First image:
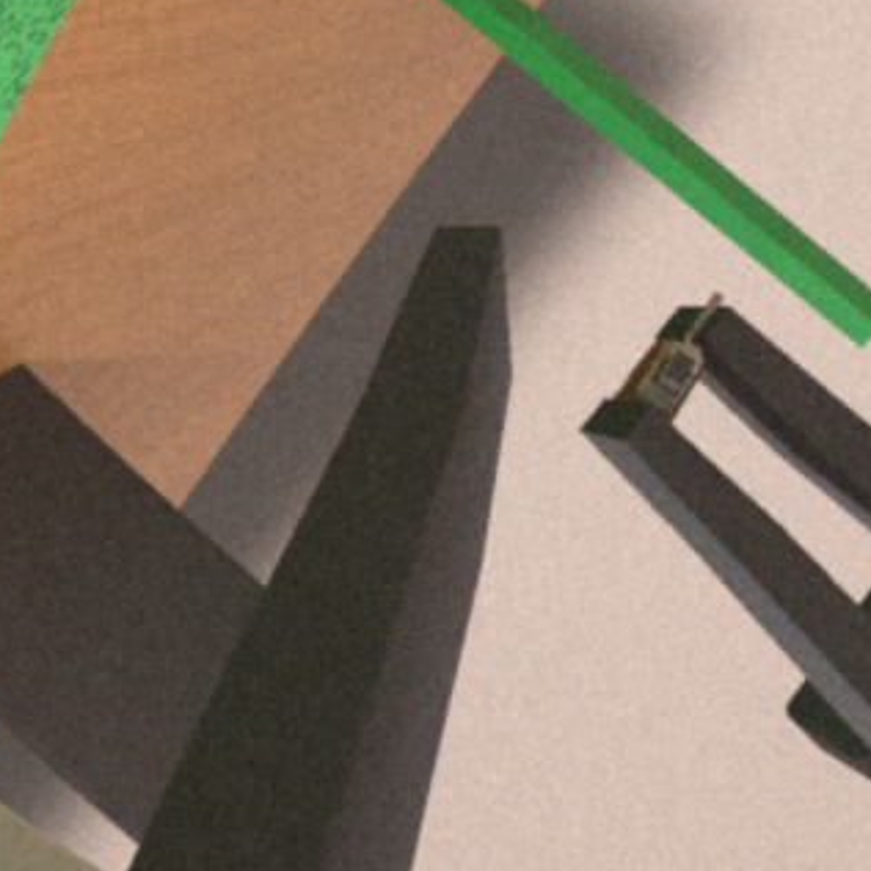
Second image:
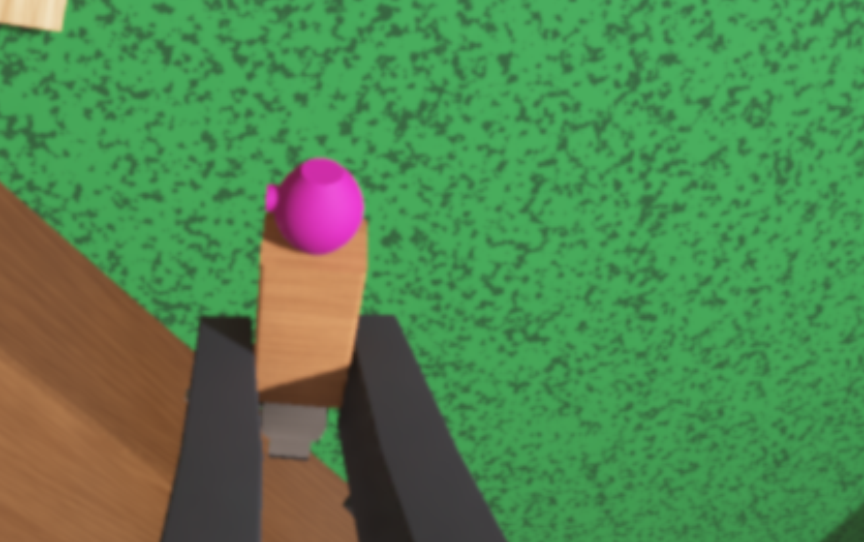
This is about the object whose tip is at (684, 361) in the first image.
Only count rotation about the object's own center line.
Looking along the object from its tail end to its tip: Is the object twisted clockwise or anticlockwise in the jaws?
Clockwise

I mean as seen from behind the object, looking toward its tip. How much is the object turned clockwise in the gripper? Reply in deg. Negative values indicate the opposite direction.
7
